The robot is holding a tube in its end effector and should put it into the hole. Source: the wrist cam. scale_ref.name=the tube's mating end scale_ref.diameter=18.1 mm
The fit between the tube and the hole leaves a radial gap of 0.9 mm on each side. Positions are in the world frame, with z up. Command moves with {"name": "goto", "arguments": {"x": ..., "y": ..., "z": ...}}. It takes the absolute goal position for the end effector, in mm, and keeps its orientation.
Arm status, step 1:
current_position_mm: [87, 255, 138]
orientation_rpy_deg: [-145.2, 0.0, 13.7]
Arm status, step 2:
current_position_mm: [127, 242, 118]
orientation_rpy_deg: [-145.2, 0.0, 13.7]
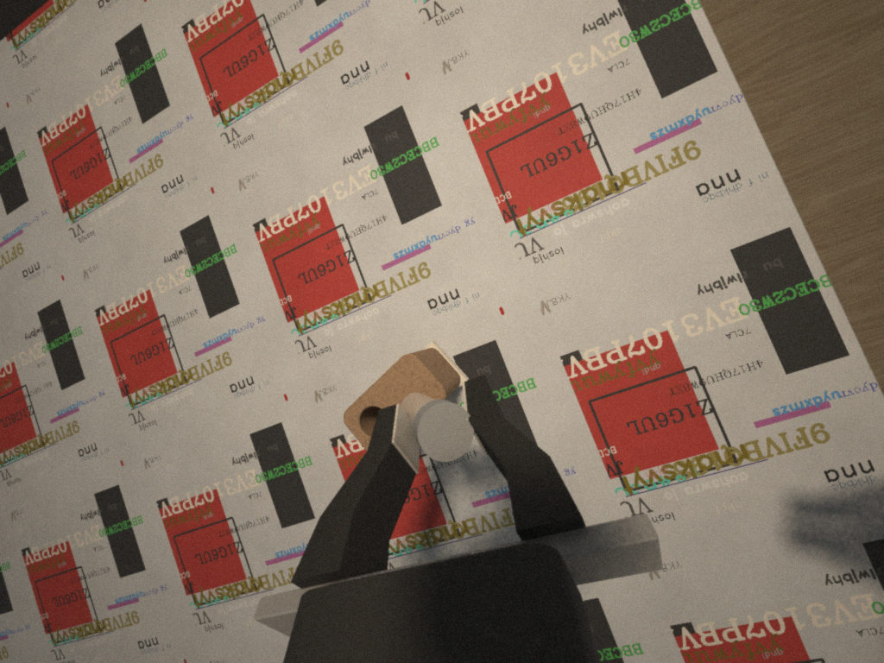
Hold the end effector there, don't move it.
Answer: {"name": "goto", "arguments": {"x": 127, "y": 242, "z": 118}}
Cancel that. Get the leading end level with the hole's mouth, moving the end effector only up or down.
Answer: {"name": "goto", "arguments": {"x": 127, "y": 242, "z": 112}}
